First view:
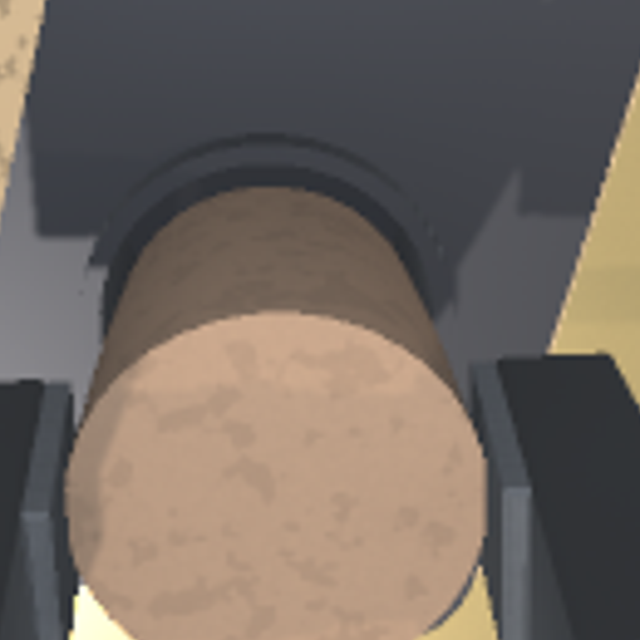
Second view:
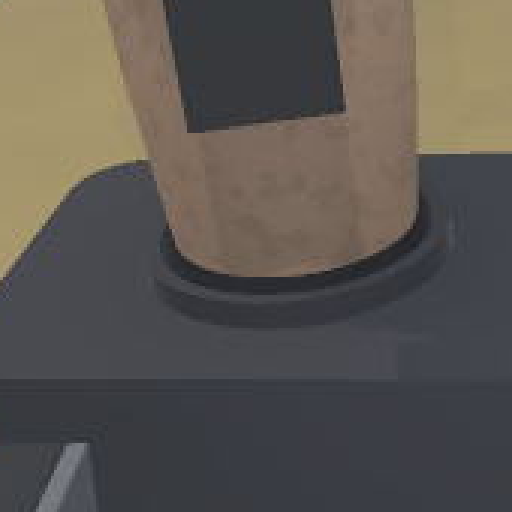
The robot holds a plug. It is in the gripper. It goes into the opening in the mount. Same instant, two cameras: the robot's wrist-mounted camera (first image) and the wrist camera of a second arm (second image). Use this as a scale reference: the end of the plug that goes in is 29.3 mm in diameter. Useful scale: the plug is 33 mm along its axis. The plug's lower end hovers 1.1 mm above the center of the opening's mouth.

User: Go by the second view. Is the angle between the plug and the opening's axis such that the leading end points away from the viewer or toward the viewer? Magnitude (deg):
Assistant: 0 degrees
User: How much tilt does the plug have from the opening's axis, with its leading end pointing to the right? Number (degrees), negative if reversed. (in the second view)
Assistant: 0
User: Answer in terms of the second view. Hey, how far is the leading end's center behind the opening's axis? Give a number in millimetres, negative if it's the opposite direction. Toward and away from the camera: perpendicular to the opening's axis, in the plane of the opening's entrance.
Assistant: 0
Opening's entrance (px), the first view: [267, 321]
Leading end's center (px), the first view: [268, 326]
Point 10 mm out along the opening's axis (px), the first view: [269, 368]
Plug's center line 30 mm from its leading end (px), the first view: [276, 486]
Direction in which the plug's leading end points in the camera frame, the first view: [-0.05, -0.39, 0.92]
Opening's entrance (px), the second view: [297, 227]
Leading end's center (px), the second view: [296, 218]
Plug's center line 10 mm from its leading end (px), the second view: [282, 133]
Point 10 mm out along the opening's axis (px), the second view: [283, 142]
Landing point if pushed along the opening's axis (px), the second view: [297, 227]
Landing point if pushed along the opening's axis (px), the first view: [268, 321]
